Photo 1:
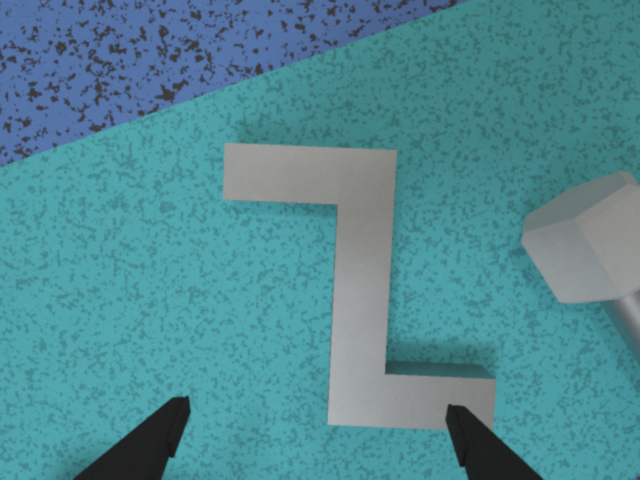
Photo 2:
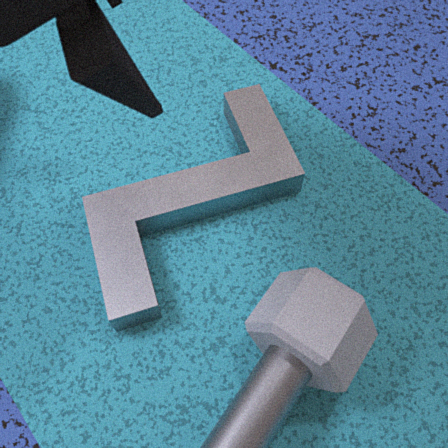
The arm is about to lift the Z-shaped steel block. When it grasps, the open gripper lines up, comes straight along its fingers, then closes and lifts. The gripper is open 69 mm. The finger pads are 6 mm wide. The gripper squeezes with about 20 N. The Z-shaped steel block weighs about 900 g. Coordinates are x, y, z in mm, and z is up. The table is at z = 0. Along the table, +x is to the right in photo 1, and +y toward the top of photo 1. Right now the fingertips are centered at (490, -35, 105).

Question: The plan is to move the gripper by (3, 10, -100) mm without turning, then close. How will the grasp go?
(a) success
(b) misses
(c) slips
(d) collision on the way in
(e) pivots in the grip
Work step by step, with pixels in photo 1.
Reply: Open fingertips: (257, 296) and (397, 300)
Their height above the table: 5 mm
Way in: clear.
The fingers overlap it by 17 mm from their tips.
Width at the pads: 25 mm
Once gripped, the pads press on it head-on.
Weight: about 900 g
Center of mass: (359, 286)
The pads can hold that.
Answer: a
